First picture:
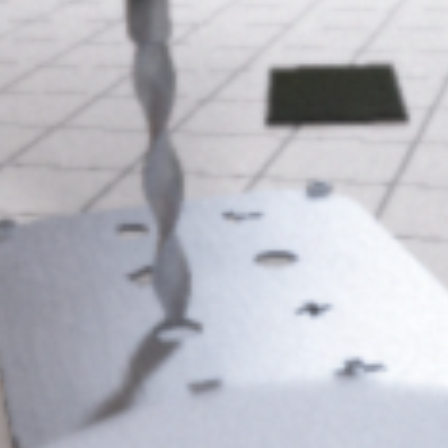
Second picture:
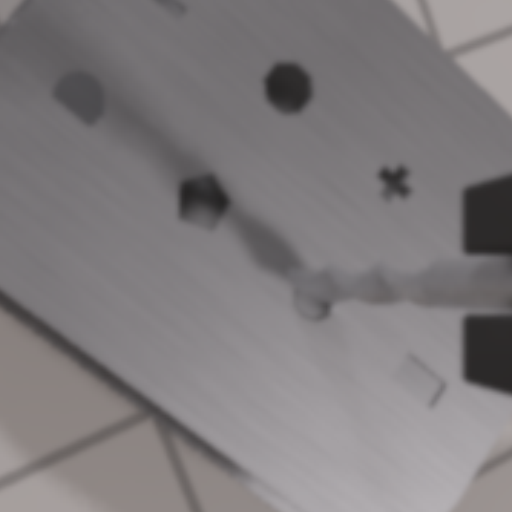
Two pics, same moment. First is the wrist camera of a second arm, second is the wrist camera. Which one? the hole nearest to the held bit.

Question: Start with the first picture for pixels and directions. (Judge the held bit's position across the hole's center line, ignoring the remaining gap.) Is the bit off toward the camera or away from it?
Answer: away
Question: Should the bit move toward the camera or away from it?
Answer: toward
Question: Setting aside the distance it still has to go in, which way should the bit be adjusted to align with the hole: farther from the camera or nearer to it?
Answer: Nearer
